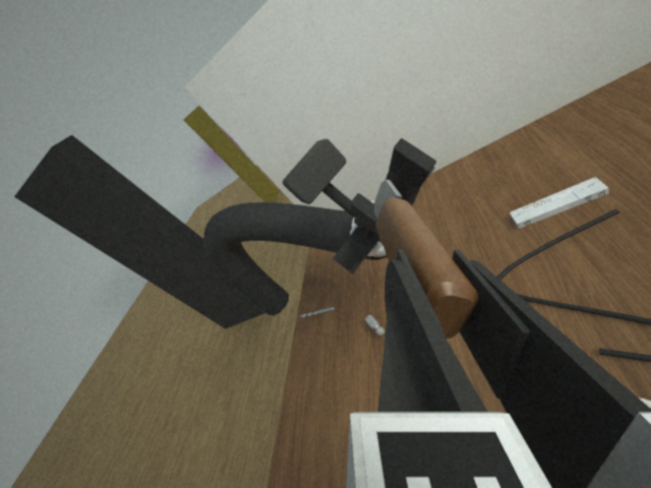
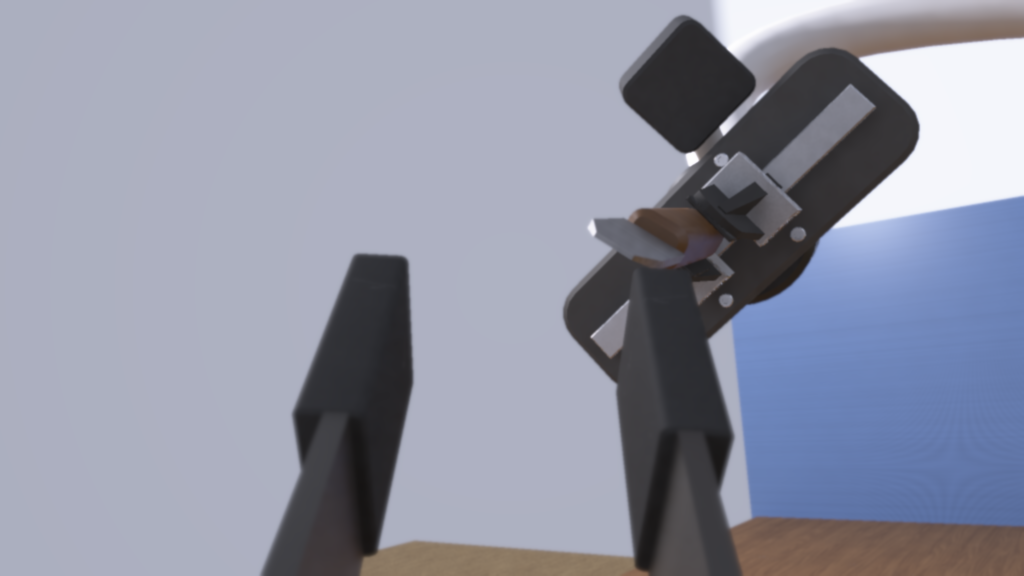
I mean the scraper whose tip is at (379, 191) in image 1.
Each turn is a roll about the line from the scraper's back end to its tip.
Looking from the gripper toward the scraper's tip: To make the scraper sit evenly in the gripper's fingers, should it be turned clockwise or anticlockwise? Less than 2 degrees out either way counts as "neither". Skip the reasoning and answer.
anticlockwise

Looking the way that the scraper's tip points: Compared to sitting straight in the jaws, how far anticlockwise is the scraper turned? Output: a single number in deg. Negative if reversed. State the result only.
-14

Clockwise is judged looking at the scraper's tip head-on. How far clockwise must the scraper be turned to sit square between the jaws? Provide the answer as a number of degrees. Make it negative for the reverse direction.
14
